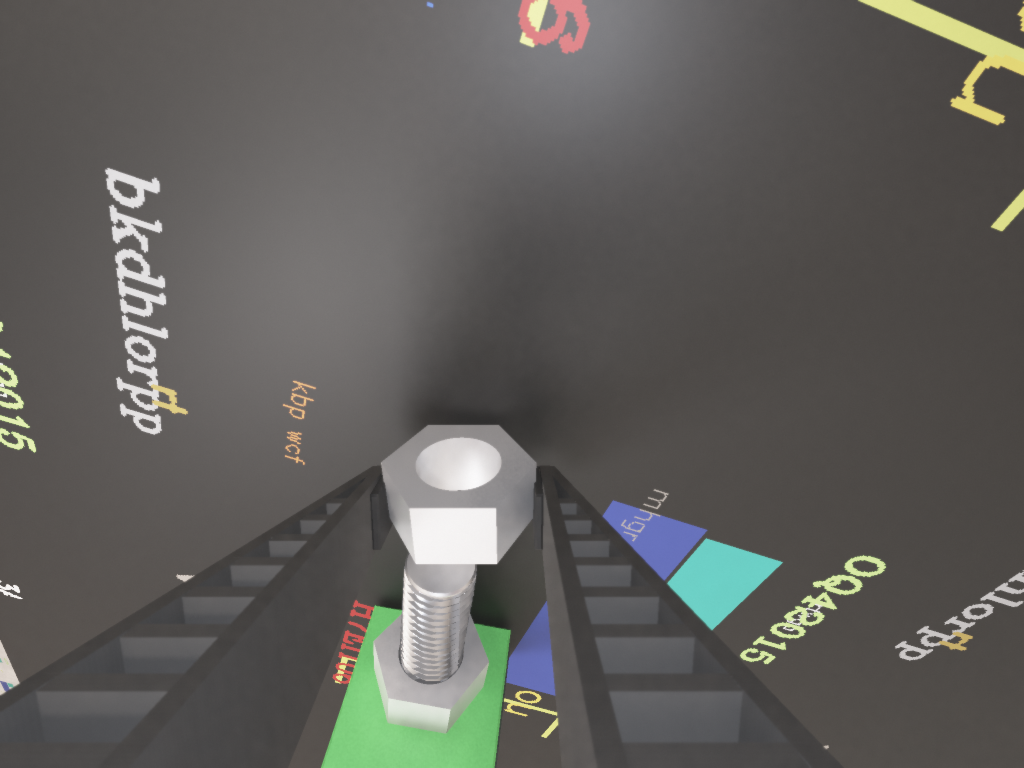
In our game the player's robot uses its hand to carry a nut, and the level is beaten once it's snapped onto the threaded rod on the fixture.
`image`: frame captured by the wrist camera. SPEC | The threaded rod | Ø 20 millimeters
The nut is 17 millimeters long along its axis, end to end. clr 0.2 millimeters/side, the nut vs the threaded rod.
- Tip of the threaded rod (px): (441, 563)
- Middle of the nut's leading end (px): (461, 516)
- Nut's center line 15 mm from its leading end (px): (459, 469)
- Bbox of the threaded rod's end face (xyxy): [407, 535, 475, 593]
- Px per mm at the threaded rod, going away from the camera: 3.2
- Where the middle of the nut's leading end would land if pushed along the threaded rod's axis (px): (456, 557)
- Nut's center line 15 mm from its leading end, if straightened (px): (467, 475)
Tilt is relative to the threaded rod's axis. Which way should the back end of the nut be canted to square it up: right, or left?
It should be canted right.
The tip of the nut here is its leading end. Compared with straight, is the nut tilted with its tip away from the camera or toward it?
It's tilted with its tip toward the camera.
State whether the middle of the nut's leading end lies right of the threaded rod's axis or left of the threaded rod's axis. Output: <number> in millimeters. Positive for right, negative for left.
3.7
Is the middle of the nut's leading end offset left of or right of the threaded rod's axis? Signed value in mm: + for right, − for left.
3.7
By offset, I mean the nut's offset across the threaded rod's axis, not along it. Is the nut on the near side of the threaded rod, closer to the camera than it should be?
No
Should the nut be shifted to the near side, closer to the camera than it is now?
Yes
